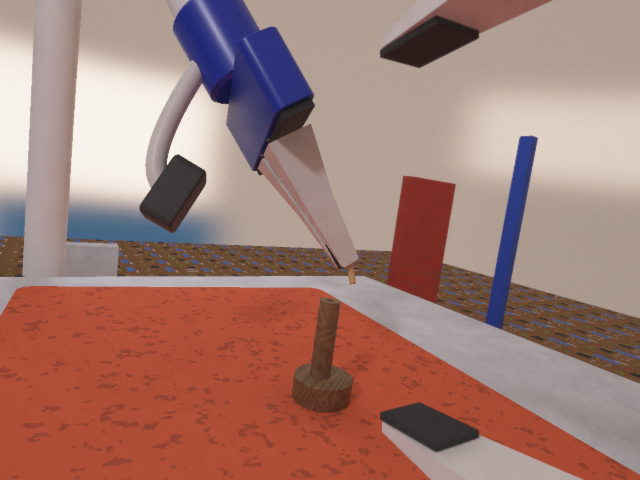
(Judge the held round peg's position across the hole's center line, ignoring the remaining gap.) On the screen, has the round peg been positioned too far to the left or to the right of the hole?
It has been positioned too far to the right.
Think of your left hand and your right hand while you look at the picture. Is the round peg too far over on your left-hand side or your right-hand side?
It's too far over on the right-hand side.
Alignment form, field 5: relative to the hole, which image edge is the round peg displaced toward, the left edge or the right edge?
Right edge
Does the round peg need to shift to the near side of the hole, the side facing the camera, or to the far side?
near
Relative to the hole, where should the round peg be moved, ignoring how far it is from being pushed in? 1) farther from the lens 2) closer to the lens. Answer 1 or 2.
2
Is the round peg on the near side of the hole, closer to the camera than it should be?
No
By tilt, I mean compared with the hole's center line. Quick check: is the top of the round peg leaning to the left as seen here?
Yes.
